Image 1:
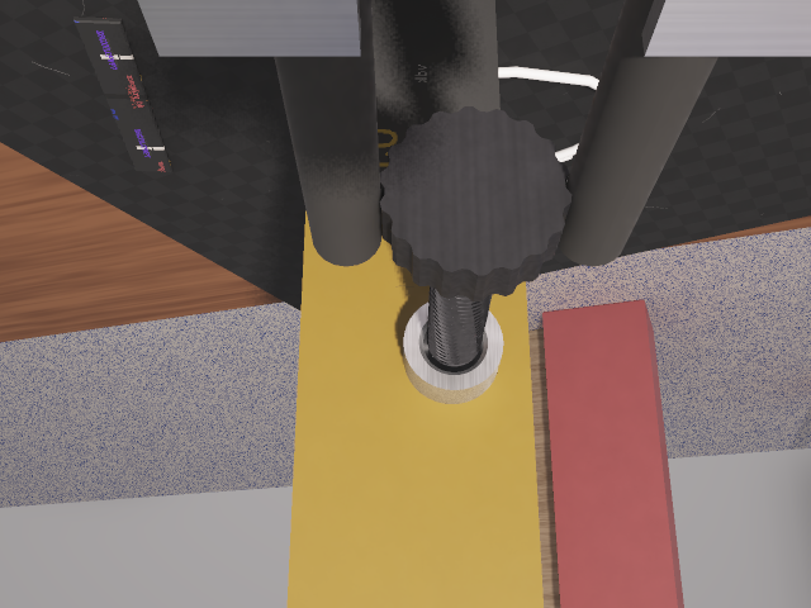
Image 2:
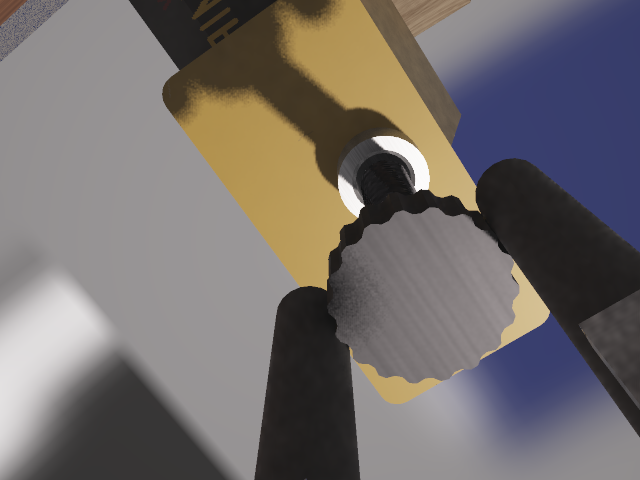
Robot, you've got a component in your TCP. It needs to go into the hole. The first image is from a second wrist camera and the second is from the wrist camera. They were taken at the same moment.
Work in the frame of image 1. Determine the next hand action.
It's lined up and straight, so slide it straight in.
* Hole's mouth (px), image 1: (453, 342)
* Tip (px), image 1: (453, 341)
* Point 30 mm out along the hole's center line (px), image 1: (461, 287)
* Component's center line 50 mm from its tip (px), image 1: (468, 238)
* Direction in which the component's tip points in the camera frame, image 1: [0.00, 0.38, 0.92]
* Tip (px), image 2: (385, 183)
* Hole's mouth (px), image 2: (383, 181)
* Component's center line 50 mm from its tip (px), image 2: (409, 259)
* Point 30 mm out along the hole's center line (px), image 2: (396, 219)
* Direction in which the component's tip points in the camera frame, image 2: [0.00, -0.33, 0.94]
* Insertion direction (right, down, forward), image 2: [0.00, -0.33, 0.94]
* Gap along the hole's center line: 1.2 mm
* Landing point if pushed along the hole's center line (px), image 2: (384, 182)
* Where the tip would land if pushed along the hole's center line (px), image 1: (453, 343)
